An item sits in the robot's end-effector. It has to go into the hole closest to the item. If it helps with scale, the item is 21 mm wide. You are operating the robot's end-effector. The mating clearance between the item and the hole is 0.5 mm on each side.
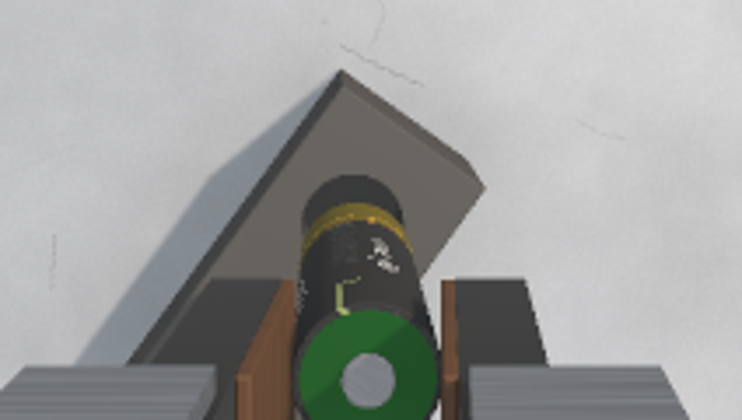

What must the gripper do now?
It's lined up and straight, so guide it straight in.
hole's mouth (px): [352, 225]
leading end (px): [355, 257]
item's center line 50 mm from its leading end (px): [363, 335]
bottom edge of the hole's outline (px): [352, 276]
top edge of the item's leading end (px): [355, 202]
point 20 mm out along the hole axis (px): [354, 247]
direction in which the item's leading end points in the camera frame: [-0.09, -0.01, 1.00]
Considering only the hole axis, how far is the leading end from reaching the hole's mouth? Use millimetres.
Can't tell exactly when looking along the axis: roughly 7 to 36 mm. A look from the side would help.
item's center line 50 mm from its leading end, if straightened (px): [363, 336]
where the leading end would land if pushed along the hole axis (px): [352, 223]
